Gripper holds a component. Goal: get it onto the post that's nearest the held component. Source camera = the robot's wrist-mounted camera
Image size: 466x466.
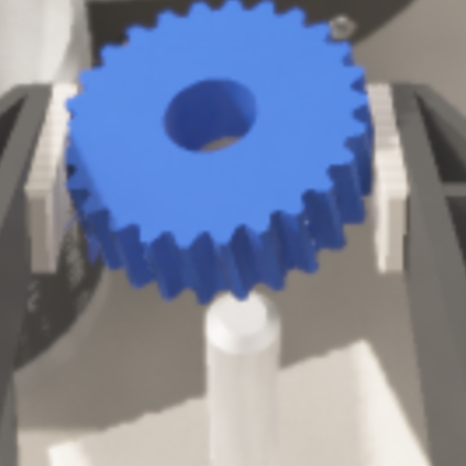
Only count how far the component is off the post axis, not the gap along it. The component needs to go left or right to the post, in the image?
Right

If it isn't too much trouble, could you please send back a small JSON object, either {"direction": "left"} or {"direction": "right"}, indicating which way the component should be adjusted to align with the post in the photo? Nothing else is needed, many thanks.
{"direction": "right"}

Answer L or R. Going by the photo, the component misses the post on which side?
L

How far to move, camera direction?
2 mm away from the camera.

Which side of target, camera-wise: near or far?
Near.

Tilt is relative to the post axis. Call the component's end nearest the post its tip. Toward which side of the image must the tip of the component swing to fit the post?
Left

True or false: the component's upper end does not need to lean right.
false

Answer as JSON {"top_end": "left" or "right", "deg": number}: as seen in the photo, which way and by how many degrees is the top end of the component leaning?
{"top_end": "left", "deg": 10}
